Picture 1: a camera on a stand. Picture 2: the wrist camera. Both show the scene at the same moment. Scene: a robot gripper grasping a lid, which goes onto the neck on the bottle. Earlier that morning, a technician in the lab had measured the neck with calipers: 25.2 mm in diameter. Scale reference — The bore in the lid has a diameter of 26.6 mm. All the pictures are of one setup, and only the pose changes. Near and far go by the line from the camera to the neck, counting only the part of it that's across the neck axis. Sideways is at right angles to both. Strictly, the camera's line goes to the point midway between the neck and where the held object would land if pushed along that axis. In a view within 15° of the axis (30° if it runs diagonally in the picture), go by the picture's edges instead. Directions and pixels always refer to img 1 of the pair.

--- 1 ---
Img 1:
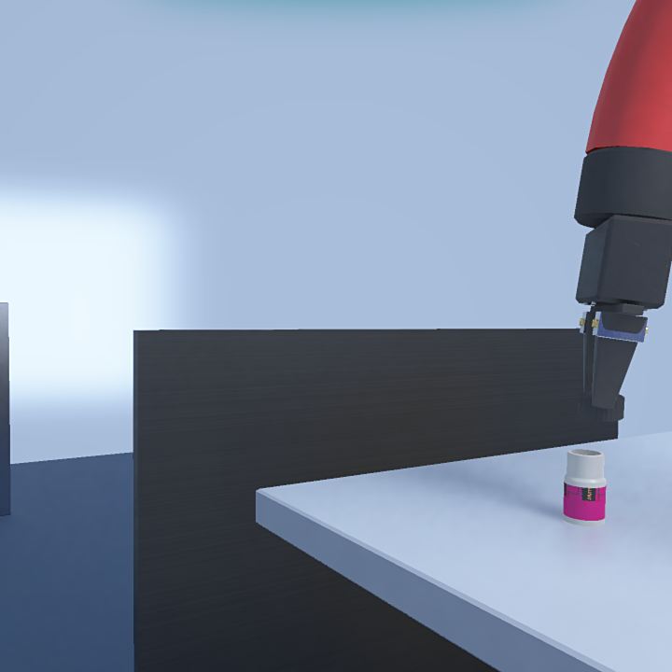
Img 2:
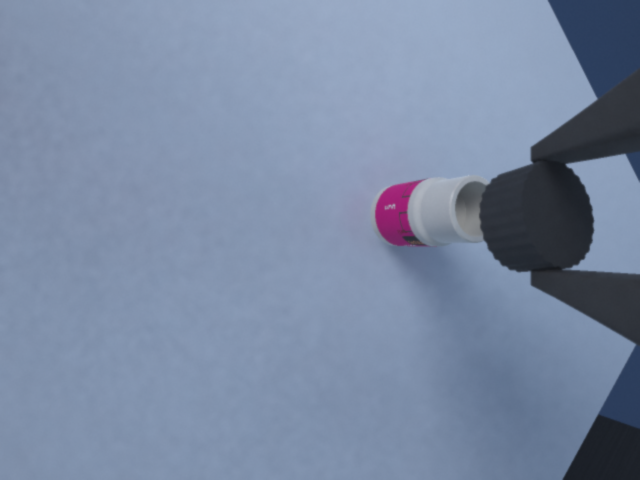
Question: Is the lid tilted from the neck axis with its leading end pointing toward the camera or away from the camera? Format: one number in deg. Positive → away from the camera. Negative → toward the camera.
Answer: 8
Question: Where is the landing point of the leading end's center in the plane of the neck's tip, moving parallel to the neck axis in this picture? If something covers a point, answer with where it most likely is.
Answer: (599, 451)

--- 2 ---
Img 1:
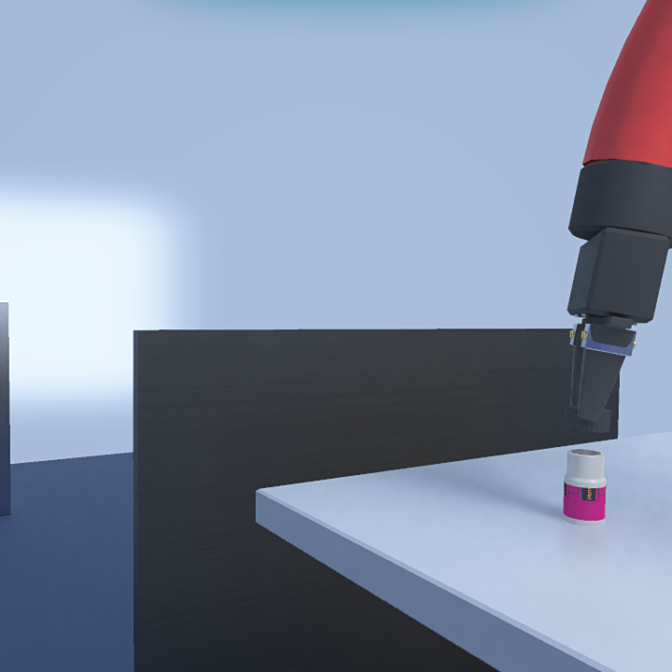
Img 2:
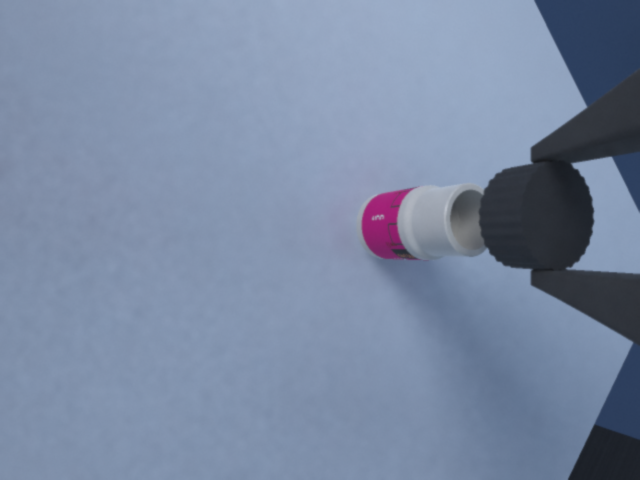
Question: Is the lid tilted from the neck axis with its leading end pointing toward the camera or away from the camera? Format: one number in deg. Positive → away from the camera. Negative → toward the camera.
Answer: -2
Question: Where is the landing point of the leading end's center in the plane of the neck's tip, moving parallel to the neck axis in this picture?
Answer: (585, 452)

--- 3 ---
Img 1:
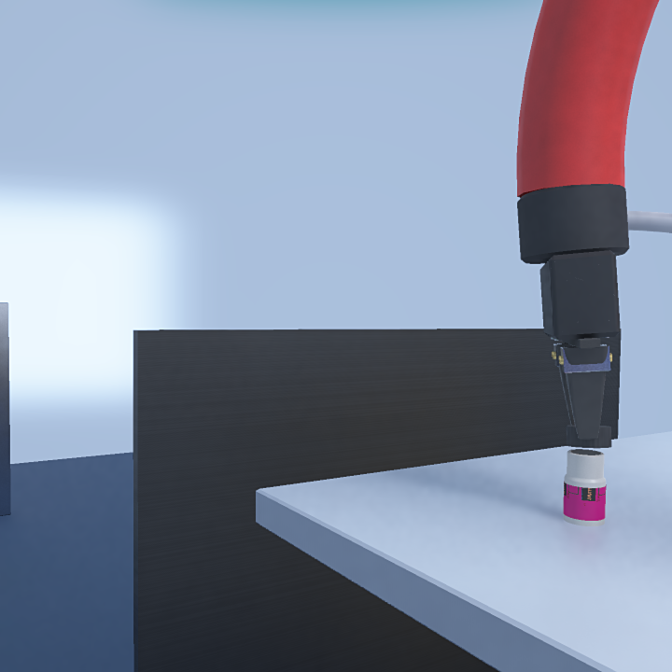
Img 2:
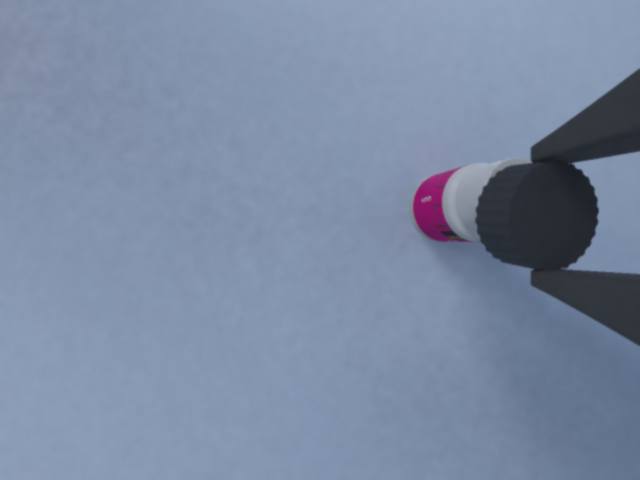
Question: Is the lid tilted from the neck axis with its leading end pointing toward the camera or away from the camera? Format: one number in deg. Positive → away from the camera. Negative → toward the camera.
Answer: -5
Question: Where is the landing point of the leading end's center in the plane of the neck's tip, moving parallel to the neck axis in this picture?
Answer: (588, 451)

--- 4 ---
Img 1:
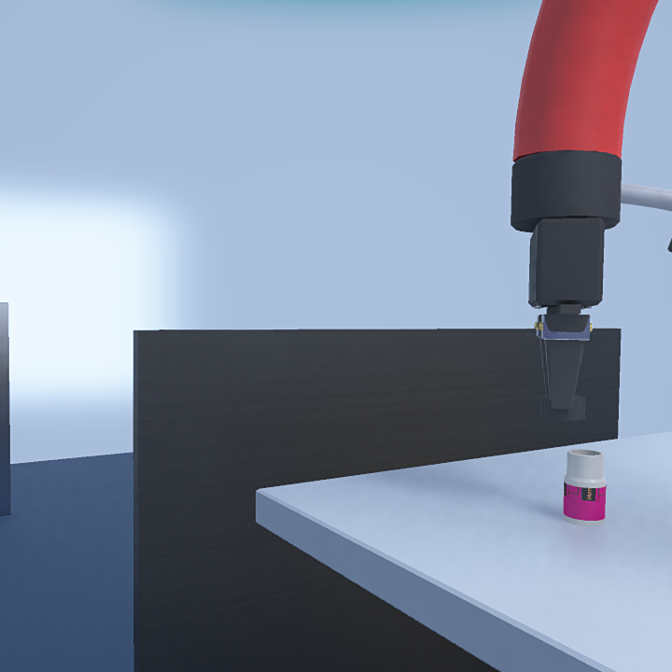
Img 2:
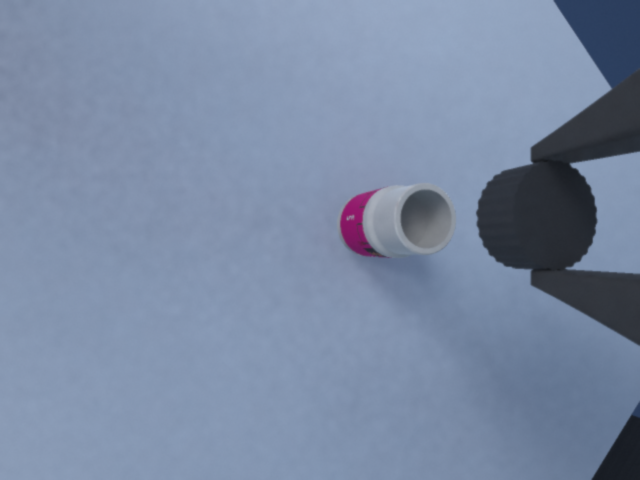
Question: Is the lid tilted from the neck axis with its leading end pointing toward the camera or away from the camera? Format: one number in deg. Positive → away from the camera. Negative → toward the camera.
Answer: 1
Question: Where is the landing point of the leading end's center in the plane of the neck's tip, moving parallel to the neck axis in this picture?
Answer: (561, 450)
